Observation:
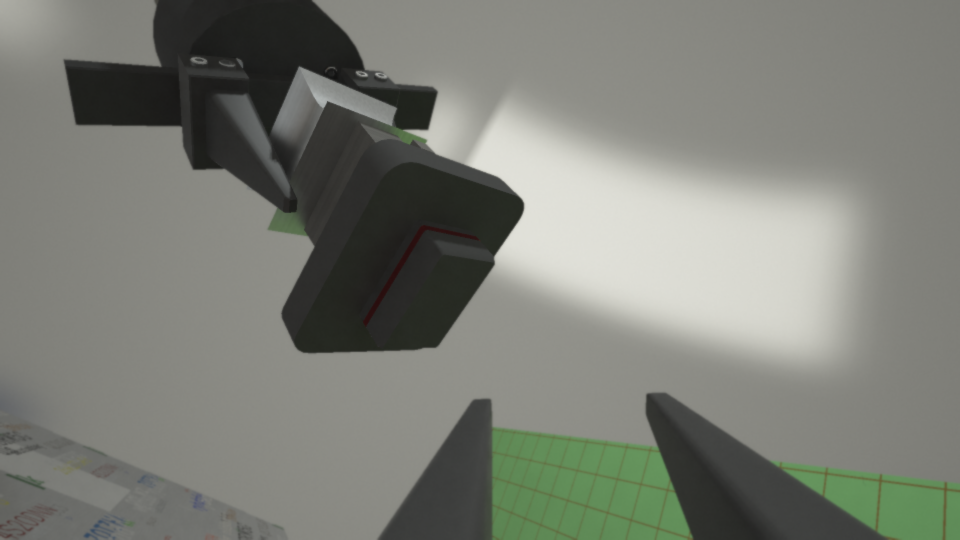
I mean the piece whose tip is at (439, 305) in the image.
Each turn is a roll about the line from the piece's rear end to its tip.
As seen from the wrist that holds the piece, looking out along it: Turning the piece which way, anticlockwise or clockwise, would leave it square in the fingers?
Clockwise

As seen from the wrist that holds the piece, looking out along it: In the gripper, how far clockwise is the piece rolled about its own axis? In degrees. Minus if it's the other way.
-18

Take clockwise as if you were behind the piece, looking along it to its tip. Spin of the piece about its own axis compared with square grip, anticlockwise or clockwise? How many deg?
Anticlockwise, 18°
